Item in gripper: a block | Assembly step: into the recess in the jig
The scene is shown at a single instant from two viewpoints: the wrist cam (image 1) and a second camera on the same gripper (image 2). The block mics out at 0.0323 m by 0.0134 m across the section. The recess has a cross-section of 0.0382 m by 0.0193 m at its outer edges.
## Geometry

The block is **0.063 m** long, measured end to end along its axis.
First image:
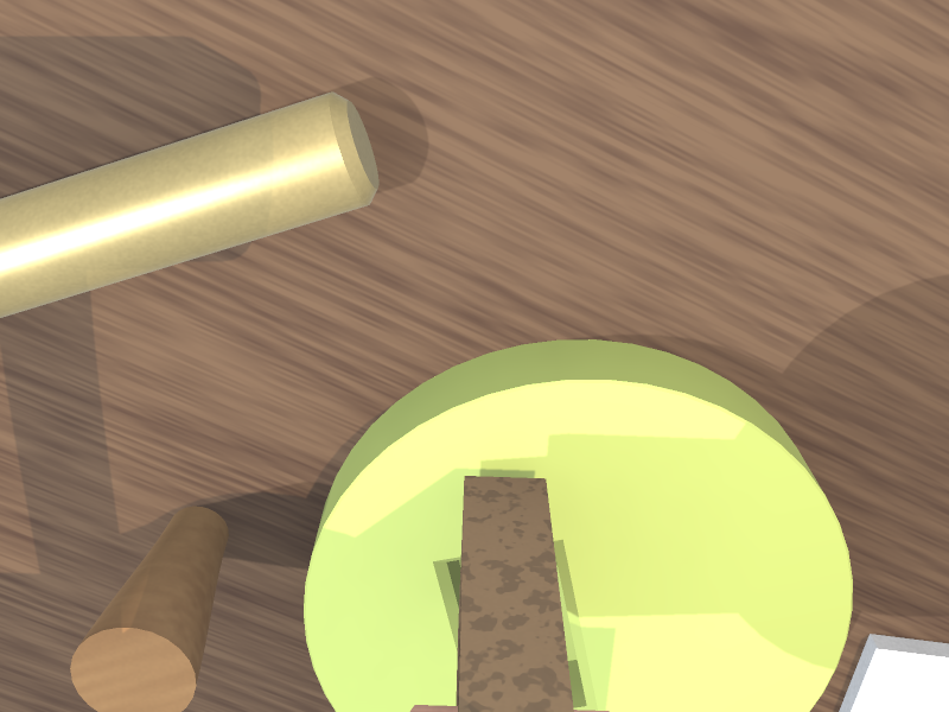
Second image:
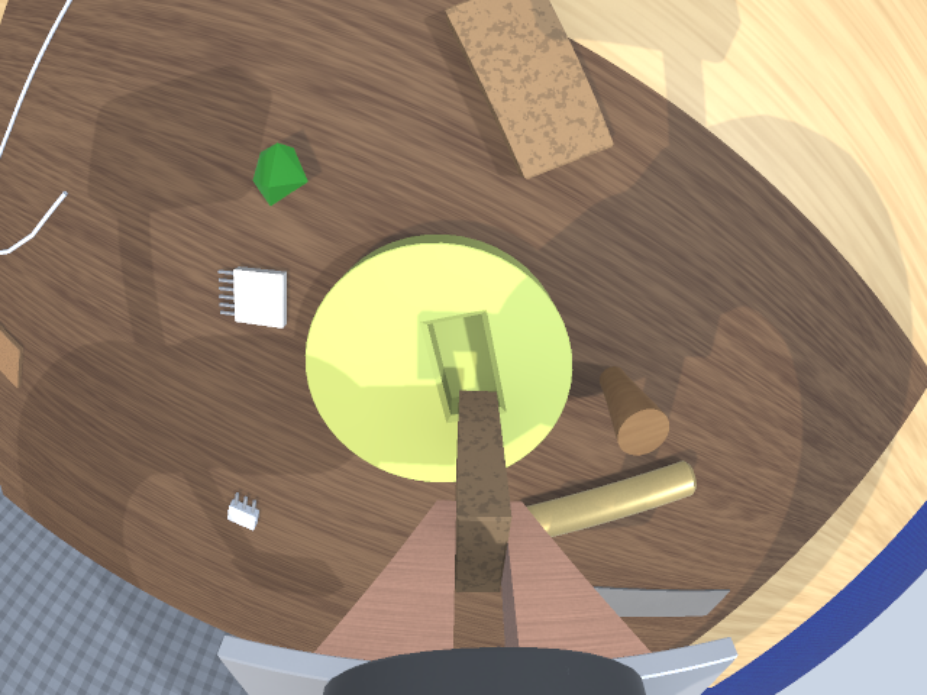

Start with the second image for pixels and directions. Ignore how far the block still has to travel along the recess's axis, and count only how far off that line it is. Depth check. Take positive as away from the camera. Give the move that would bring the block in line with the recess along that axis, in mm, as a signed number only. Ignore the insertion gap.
-22.3
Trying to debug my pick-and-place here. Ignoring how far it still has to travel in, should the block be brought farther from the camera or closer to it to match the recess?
Closer
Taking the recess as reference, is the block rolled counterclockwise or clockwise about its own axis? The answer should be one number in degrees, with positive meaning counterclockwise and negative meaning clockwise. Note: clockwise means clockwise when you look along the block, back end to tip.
-14
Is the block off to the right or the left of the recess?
It's off to the right.
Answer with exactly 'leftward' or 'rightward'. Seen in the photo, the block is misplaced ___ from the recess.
rightward
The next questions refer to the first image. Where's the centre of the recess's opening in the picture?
(519, 644)
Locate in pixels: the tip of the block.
(500, 556)
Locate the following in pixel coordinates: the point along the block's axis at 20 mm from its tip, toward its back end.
(502, 633)
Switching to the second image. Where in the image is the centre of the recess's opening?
(465, 369)
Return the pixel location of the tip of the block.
(475, 427)
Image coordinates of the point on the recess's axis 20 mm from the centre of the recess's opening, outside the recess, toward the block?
(465, 398)
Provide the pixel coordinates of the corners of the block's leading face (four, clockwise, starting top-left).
(461, 391), (494, 392), (488, 459), (458, 458)
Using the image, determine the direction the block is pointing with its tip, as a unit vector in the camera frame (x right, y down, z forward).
[0.00, -0.41, 0.91]
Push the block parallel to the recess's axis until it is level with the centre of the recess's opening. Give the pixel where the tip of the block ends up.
(475, 421)
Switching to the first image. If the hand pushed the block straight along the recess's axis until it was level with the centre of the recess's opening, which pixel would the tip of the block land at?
(499, 543)
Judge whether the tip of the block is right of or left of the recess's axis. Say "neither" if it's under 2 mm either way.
Left
